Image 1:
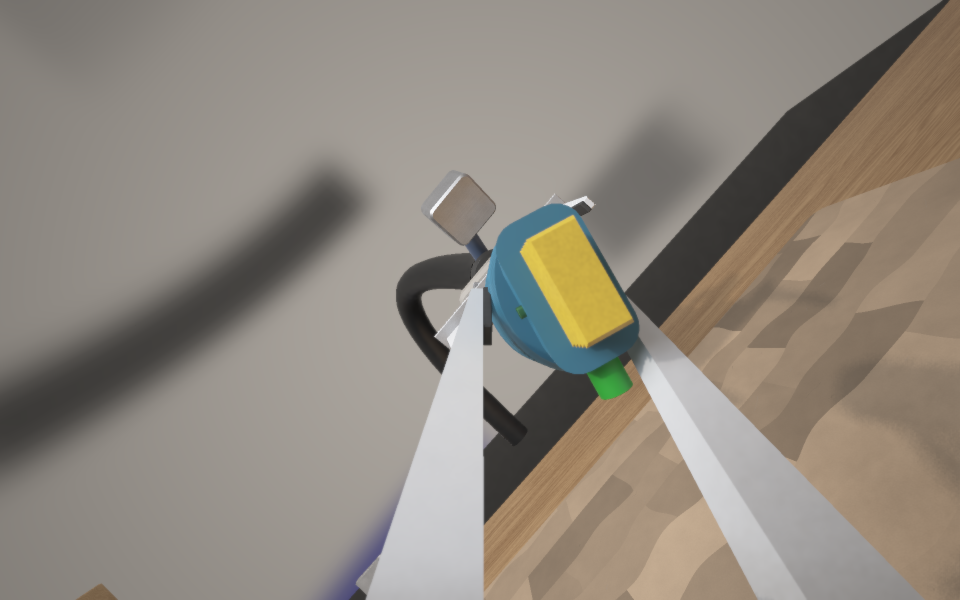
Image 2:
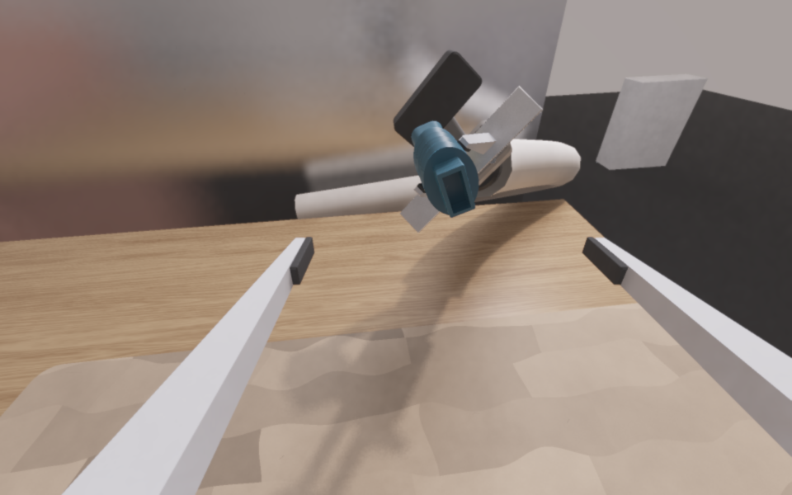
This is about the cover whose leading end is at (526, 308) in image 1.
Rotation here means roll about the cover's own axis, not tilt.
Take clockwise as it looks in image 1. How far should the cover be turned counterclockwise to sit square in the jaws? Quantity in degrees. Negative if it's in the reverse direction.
-29

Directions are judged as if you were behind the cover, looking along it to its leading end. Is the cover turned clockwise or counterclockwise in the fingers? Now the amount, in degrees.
Counterclockwise, 29°
